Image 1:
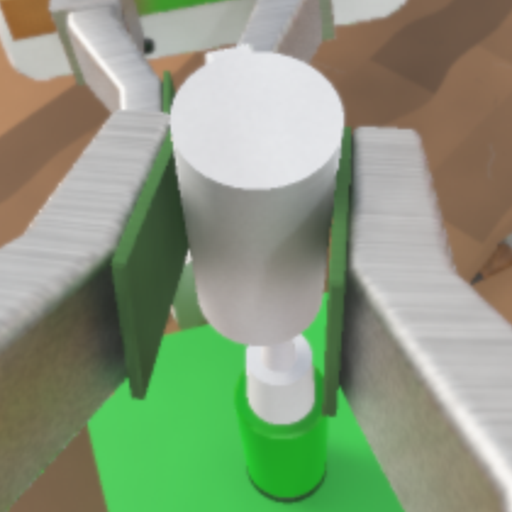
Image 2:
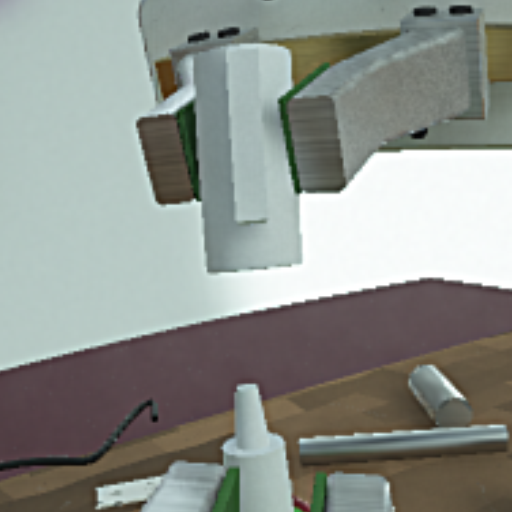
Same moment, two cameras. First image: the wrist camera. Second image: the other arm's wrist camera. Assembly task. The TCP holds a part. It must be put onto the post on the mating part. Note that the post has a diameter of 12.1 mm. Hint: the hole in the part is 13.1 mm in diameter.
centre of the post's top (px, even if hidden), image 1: (276, 325)
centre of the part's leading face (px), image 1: (260, 289)
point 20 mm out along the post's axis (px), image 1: (273, 254)
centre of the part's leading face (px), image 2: (255, 268)
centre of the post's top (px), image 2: (246, 387)
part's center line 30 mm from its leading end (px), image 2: (243, 95)
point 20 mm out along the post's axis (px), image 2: (235, 271)
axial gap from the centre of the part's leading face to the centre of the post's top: 19.5 mm
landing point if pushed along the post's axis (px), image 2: (264, 377)
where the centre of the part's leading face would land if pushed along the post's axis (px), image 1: (266, 355)
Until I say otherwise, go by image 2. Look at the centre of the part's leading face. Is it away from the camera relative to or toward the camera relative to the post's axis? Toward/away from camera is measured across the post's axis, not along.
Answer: away
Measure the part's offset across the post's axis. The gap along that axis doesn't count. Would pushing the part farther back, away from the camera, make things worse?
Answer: Yes
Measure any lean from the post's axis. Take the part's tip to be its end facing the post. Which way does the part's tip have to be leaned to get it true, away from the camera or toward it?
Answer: Away
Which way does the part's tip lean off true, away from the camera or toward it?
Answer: Toward
